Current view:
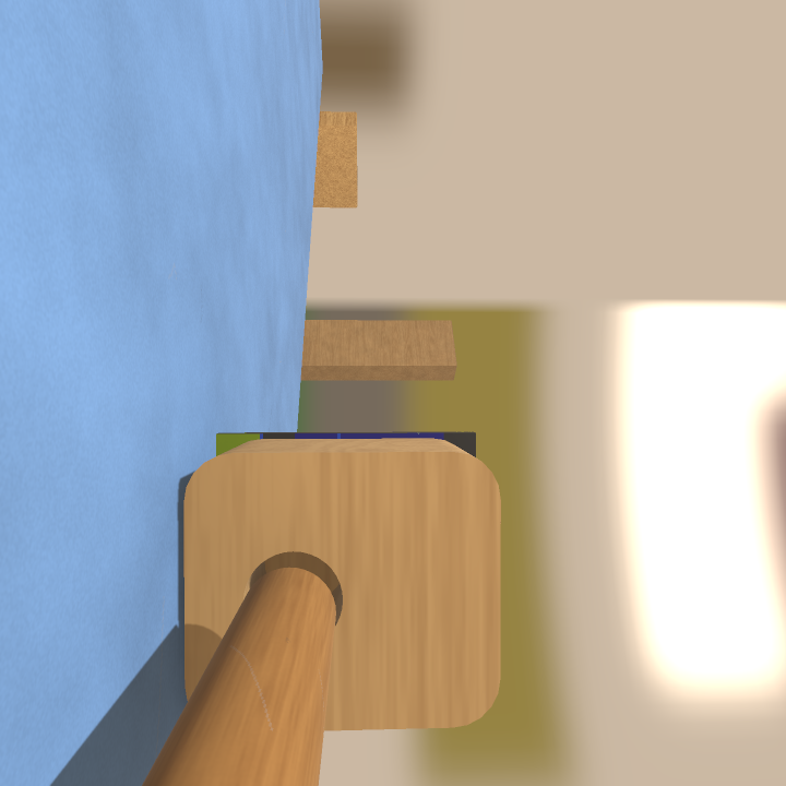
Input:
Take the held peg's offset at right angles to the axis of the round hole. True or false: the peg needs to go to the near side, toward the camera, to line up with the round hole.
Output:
False
